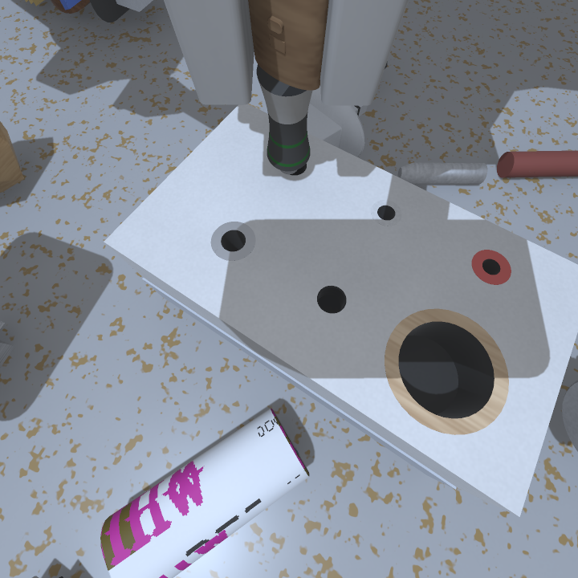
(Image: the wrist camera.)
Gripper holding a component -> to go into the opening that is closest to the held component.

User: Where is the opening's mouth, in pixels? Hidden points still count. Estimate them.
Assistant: (294, 165)
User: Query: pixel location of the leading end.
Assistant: (288, 165)
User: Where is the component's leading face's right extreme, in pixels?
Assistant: (298, 165)
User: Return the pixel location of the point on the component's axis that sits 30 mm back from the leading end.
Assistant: (286, 56)
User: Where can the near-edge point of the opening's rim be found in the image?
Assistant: (294, 174)
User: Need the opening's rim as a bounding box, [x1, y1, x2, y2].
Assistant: [283, 156, 305, 174]
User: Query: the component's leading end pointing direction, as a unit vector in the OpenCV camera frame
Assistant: [0.01, 0.21, 0.98]
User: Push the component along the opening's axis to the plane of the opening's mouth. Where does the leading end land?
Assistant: (288, 169)
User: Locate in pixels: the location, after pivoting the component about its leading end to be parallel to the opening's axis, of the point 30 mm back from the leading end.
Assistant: (290, 35)
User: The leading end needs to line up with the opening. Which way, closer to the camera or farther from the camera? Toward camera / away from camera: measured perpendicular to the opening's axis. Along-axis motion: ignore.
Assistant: farther
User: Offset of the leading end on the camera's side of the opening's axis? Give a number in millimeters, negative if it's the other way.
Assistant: 1.4
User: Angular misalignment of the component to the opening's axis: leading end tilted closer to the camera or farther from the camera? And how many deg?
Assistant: farther, 9 degrees
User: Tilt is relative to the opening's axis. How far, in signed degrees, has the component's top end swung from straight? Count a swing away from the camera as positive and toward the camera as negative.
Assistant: -9°
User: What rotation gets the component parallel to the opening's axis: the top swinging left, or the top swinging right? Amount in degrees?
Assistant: right, 1 degree
